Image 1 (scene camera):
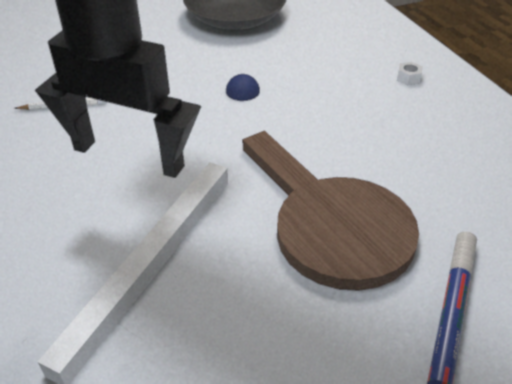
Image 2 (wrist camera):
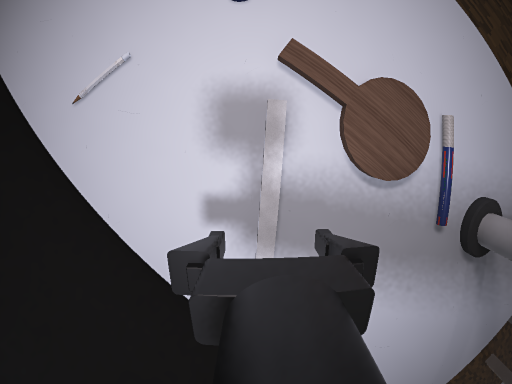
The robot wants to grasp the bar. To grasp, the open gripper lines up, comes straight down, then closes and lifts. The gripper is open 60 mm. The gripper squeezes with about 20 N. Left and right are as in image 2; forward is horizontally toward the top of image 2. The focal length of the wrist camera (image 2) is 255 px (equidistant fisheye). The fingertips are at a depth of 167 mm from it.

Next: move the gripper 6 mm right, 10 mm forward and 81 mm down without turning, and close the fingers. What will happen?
The fingers miss it, and close on air.

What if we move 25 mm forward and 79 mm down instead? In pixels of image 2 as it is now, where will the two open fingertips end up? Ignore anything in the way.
(233, 186) and (297, 186)

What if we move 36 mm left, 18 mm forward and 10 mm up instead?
(166, 217) and (262, 217)

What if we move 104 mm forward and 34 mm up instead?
(215, 64) and (333, 66)

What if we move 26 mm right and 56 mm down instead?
(262, 218) and (329, 216)
